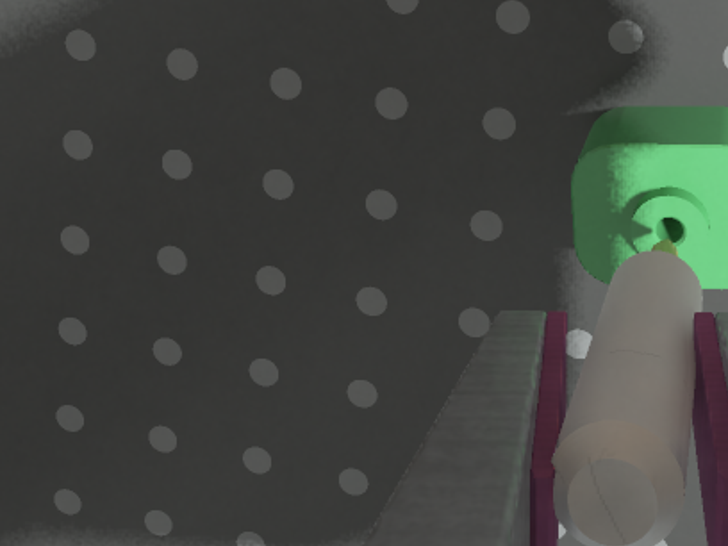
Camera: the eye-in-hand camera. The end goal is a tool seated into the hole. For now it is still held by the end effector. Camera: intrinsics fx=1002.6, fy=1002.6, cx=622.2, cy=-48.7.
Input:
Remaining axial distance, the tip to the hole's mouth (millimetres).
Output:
4 mm
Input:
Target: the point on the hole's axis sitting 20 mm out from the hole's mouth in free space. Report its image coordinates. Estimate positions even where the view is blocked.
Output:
[656, 309]
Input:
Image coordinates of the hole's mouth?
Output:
[669, 231]
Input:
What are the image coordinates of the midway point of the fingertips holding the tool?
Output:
[629, 358]
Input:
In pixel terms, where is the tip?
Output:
[667, 240]
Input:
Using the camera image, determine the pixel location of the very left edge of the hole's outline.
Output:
[655, 229]
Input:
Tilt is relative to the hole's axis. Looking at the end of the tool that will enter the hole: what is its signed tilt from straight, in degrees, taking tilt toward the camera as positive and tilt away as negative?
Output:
-8°
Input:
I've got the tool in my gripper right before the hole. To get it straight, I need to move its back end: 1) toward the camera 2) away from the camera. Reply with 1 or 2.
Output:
2
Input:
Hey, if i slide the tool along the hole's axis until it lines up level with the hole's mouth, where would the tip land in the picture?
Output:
[669, 228]
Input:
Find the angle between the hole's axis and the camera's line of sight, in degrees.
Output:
27
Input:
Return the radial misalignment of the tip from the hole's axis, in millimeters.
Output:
1
